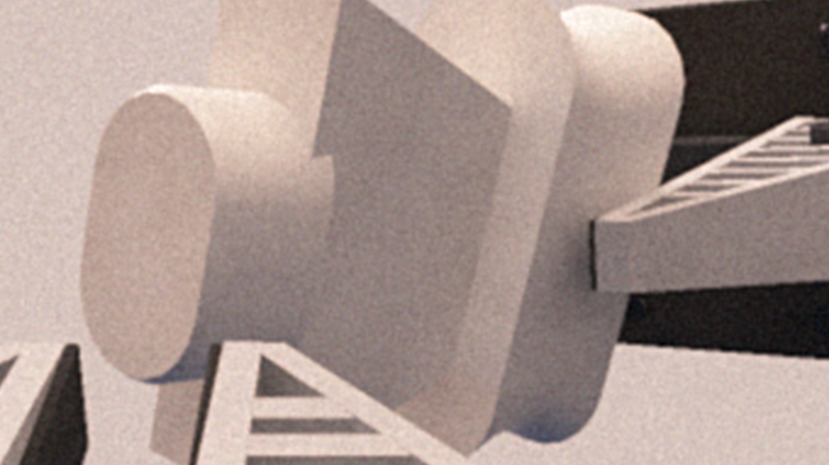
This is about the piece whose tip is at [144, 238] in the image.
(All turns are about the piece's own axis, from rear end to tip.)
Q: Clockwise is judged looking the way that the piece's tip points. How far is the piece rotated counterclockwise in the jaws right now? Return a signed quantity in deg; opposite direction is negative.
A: 14
